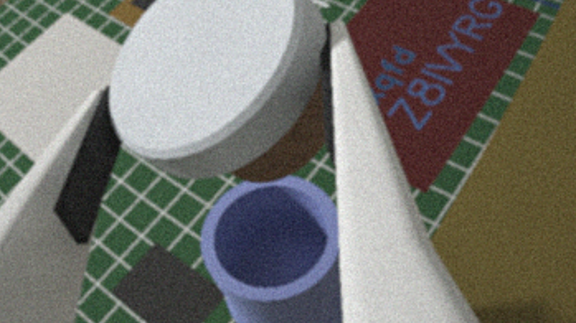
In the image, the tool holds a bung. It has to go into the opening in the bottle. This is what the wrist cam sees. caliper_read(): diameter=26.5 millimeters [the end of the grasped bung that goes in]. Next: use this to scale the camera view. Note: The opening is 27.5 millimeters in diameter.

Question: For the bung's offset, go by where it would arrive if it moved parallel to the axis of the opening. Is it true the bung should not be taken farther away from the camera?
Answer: No
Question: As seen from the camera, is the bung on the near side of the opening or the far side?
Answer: near
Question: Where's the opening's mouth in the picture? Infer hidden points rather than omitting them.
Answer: (270, 234)
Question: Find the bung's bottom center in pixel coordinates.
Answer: (275, 120)
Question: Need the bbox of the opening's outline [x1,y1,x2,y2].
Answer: [213, 185, 328, 287]
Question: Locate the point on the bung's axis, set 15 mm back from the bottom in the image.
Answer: (227, 77)
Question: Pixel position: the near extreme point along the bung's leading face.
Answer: (294, 172)
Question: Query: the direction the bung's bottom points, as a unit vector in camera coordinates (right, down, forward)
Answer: [0.48, 0.59, 0.65]
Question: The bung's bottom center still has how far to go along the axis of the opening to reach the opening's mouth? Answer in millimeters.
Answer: 47 mm
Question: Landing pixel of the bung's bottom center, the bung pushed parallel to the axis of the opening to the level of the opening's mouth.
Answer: (311, 236)
